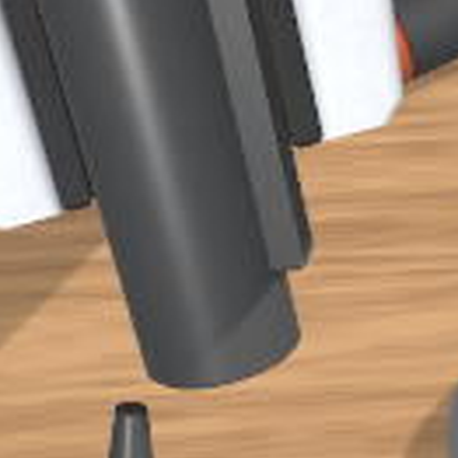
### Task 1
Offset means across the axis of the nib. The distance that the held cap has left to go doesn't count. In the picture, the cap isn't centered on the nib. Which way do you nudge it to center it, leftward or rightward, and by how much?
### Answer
Leftward, 7.2 mm
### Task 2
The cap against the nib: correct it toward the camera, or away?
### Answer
toward the camera
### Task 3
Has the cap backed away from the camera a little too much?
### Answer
Yes
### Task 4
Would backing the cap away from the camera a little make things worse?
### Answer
Yes
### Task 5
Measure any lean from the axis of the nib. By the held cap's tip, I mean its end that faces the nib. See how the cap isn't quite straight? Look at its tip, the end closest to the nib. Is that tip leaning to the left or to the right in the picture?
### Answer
Right
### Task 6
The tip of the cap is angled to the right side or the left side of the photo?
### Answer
It is angled to the right side.
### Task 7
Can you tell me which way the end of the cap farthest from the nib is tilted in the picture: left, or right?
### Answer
Left
